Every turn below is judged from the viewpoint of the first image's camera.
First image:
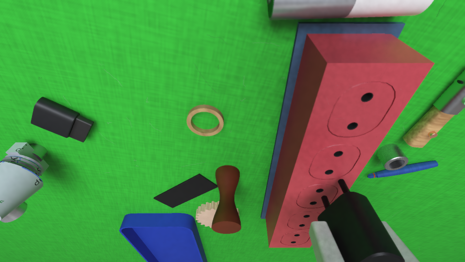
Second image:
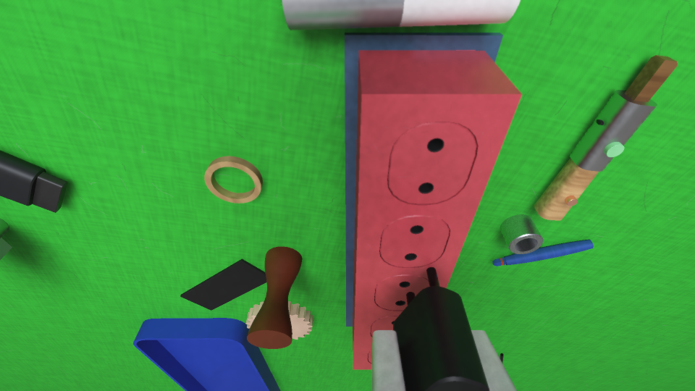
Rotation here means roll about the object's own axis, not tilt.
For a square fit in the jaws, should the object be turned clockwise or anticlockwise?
anticlockwise

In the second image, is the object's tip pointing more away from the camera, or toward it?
away

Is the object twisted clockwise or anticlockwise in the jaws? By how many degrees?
clockwise, 25°
